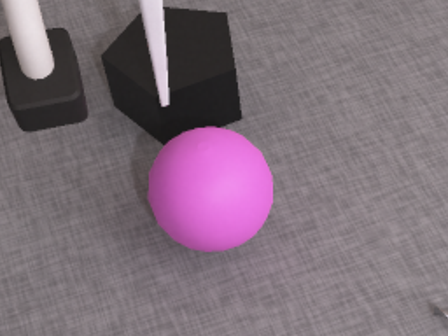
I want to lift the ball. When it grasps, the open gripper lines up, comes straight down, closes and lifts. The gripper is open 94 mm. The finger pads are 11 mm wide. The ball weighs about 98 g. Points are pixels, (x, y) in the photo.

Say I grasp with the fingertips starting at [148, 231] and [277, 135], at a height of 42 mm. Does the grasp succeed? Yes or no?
Yes
